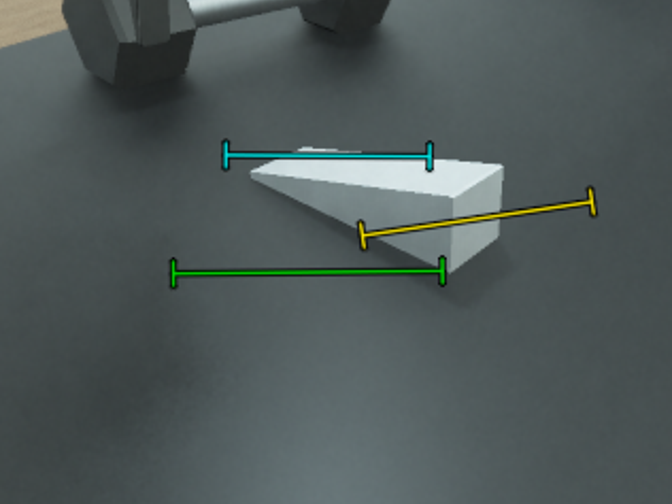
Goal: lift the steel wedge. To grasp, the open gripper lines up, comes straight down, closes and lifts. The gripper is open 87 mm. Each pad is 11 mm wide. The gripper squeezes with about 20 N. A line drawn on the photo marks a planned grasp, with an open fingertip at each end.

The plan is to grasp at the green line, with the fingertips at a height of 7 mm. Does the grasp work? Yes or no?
No
